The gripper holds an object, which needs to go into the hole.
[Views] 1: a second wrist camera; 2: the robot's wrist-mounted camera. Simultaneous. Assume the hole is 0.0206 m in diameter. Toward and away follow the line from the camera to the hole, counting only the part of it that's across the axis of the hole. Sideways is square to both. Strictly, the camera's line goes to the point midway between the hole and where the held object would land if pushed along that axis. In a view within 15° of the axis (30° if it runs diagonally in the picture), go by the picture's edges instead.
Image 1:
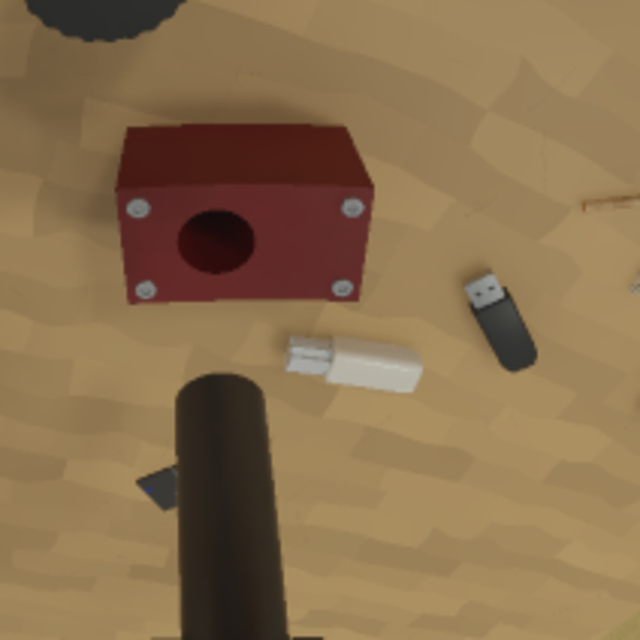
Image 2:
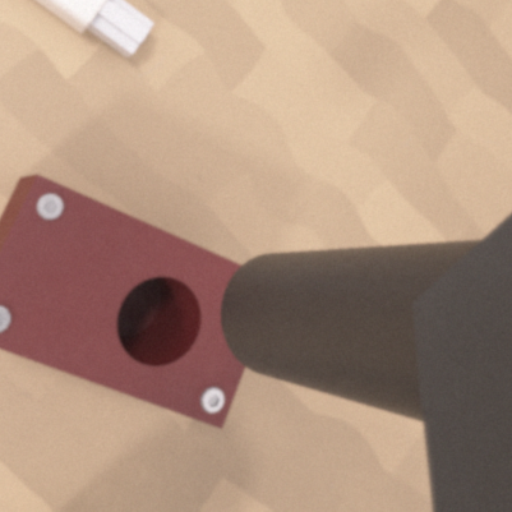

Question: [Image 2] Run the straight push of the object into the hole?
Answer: No. Swing the object's rear end 6° toward the bottom of the picture, pivoting on its tip. Shift the object 11 mm toward the bottom of the picture. Then push it straight in.
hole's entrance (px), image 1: (216, 242)
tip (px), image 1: (219, 396)
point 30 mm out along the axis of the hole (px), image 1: (220, 305)
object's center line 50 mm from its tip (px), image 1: (232, 596)
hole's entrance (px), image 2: (159, 321)
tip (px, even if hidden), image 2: (270, 312)
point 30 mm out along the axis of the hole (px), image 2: (201, 348)
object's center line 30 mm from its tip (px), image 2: (369, 323)
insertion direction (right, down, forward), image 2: [-0.37, 0.10, 0.93]
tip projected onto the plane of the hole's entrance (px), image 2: (181, 278)
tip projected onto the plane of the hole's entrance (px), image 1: (213, 276)
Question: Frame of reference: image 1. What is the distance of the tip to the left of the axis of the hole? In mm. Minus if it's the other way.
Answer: 1
